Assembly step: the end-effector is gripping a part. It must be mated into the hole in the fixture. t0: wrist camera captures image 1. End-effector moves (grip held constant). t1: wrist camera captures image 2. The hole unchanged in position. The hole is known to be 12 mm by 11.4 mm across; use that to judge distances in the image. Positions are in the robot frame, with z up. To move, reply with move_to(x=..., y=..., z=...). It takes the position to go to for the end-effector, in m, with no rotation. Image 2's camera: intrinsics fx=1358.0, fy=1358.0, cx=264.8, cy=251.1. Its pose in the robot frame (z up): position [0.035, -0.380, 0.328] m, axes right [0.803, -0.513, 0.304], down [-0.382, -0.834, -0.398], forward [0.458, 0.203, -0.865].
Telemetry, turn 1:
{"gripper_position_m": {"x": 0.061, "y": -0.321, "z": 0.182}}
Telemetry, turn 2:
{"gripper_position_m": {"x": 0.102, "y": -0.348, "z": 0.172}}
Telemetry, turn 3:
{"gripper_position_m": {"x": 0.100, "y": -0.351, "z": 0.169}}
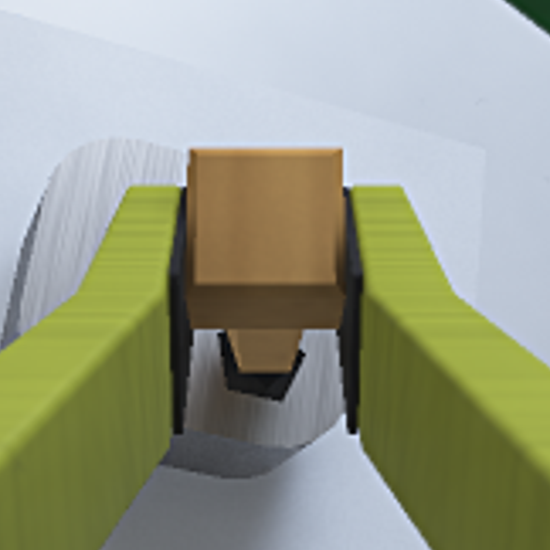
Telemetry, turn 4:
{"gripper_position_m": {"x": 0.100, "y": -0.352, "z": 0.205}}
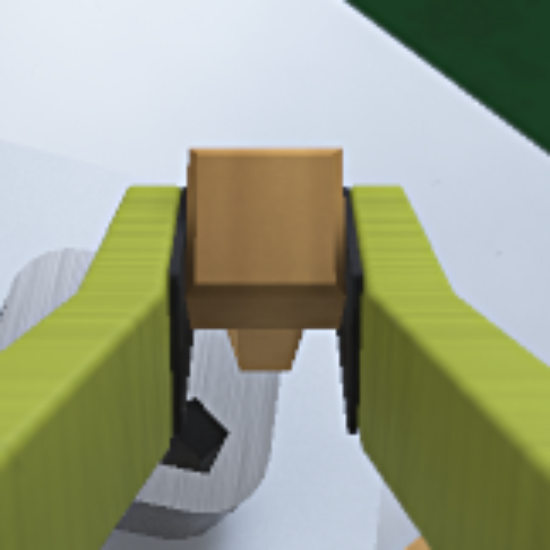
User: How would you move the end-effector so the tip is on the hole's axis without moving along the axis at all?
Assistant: move_to(x=0.099, y=-0.354, z=0.205)
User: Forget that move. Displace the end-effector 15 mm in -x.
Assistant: move_to(x=0.085, y=-0.352, z=0.205)
